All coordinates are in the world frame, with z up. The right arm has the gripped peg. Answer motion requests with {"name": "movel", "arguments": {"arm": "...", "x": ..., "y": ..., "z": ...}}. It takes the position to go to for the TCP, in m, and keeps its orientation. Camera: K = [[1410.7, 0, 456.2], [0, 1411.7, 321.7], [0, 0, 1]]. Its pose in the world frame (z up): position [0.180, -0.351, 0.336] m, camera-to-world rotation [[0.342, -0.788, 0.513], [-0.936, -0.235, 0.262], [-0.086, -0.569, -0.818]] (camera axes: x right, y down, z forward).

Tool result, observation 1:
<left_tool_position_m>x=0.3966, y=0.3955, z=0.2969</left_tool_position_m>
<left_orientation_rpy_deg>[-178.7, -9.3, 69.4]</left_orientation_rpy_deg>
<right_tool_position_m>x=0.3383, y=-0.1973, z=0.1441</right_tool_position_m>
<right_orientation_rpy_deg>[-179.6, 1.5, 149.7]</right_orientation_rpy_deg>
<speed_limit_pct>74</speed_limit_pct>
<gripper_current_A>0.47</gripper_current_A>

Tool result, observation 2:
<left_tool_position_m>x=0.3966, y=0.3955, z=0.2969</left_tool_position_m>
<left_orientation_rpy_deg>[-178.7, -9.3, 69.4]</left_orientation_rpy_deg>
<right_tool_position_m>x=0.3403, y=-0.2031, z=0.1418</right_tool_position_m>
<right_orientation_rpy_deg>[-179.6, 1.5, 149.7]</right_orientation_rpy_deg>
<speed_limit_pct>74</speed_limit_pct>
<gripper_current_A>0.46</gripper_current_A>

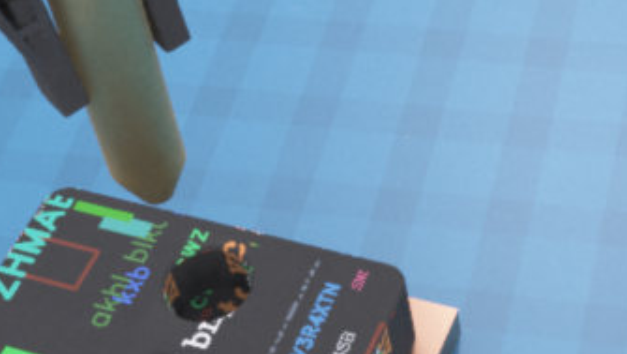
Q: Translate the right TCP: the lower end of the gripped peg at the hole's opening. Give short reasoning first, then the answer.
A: Now at x=0.3403, y=-0.2031, z=0.1418
Move by x=-0.0019, y=-0.0056, z=-0.0290
x: 0.3403 - 0.0019 = 0.3384
y: -0.2031 - 0.0056 = -0.2087
z: 0.1418 - 0.0290 = 0.1128
So: {"name": "movel", "arguments": {"arm": "right", "x": 0.3384, "y": -0.2087, "z": 0.1128}}
